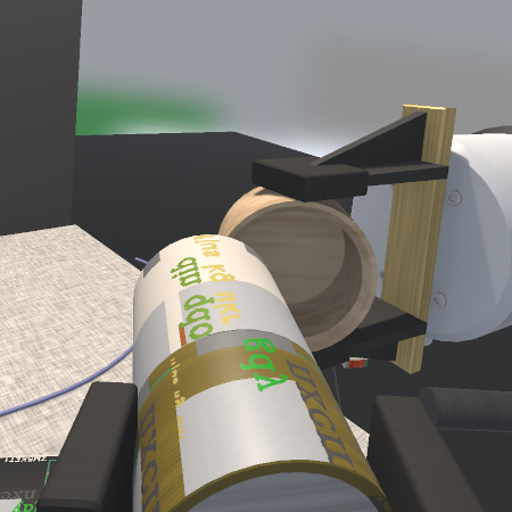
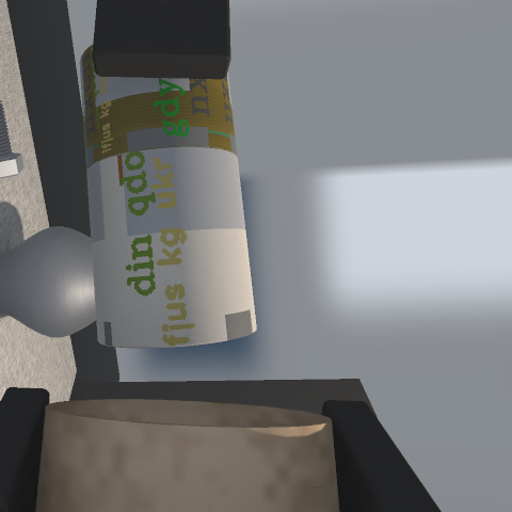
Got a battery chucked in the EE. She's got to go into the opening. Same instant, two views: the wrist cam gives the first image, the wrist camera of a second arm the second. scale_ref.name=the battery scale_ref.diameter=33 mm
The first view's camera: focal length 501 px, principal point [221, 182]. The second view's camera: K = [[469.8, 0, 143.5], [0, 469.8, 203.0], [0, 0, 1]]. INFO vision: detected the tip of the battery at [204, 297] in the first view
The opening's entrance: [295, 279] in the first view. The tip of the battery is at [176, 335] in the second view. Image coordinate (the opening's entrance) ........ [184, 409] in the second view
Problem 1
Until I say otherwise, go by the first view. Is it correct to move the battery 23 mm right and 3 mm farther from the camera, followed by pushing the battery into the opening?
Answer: No. Tilt the battery's rear end 10° left and 8° closer to the camera, pivoting on its leading end. Then make that move, and slide it straight in.
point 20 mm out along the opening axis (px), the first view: [306, 316]
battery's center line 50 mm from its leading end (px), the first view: [250, 486]
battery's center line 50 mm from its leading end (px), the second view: [156, 106]
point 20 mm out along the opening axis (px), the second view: [185, 280]
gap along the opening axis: 13 mm
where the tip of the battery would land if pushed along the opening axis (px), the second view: [175, 399]
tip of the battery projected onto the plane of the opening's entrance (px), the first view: [206, 276]
